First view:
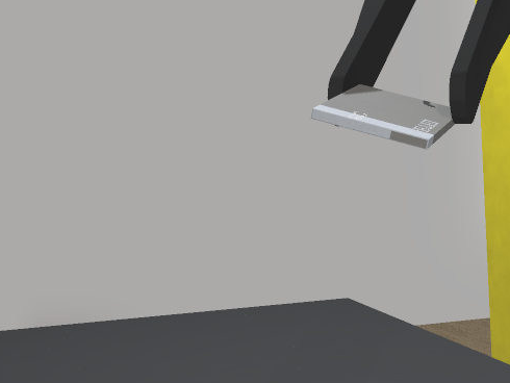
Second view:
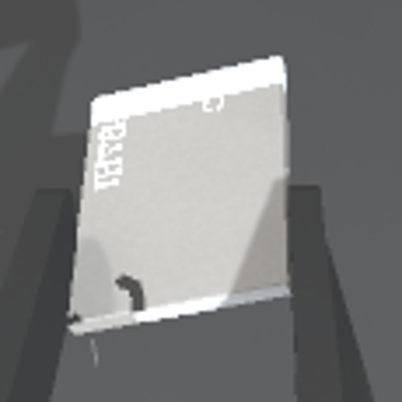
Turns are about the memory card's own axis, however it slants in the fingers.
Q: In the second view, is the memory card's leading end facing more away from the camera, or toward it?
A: away
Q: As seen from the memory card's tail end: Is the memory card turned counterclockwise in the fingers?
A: yes
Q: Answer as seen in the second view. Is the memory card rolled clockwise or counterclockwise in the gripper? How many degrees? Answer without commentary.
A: counterclockwise, 16°
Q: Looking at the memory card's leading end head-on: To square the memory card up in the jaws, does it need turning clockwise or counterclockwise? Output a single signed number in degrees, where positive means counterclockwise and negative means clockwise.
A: 16
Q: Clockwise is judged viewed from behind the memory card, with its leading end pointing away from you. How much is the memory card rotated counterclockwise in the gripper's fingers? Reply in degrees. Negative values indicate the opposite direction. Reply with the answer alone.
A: 16
